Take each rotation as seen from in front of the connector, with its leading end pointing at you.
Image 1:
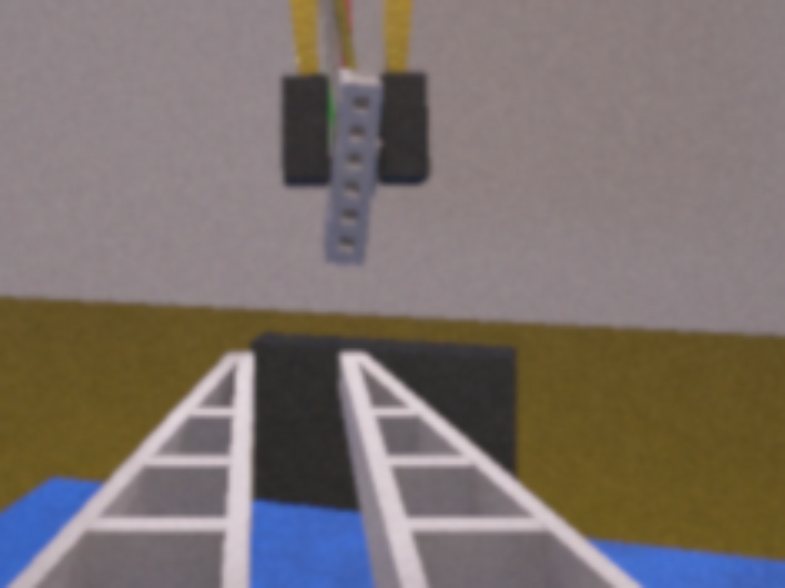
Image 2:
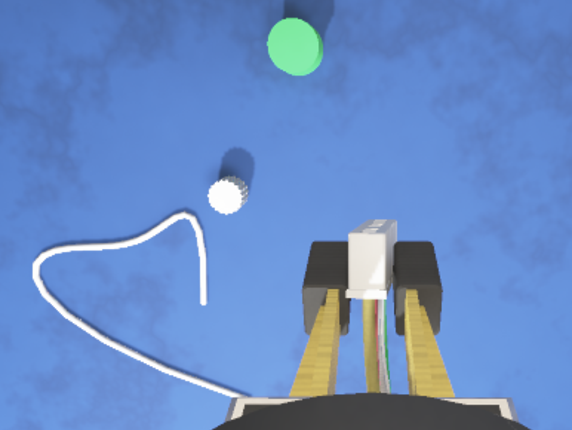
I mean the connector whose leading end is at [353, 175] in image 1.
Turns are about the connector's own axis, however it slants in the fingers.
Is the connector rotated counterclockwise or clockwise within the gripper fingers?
clockwise
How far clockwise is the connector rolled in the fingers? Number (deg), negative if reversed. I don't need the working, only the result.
6
